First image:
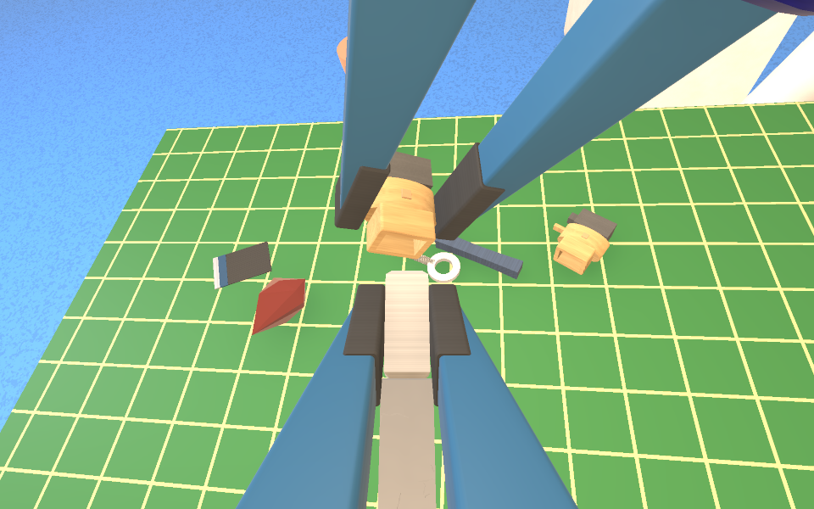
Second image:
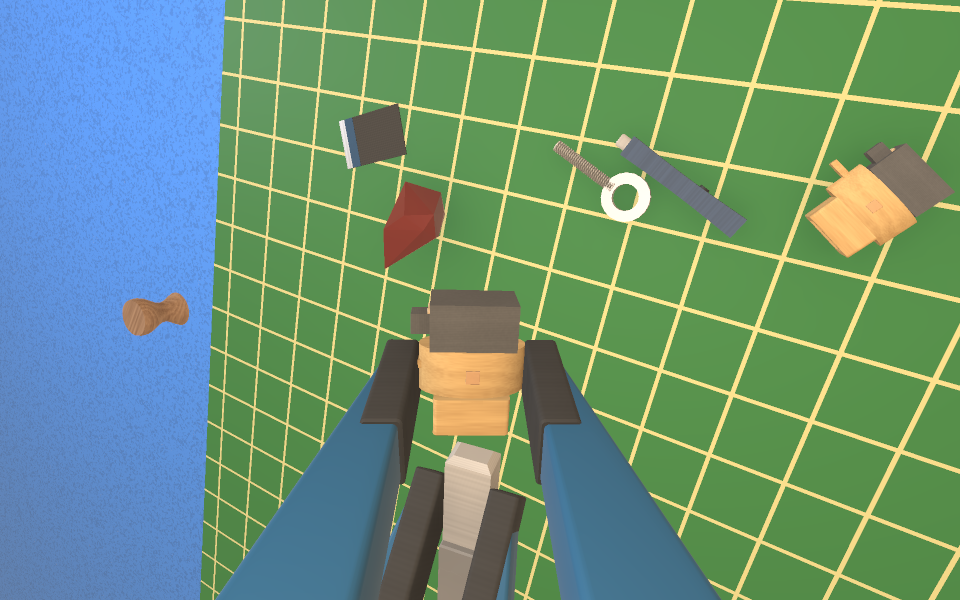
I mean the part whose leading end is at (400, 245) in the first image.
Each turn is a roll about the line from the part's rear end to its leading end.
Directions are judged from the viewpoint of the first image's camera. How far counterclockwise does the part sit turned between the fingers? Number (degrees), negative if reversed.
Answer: -3
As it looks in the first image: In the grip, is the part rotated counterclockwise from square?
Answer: No
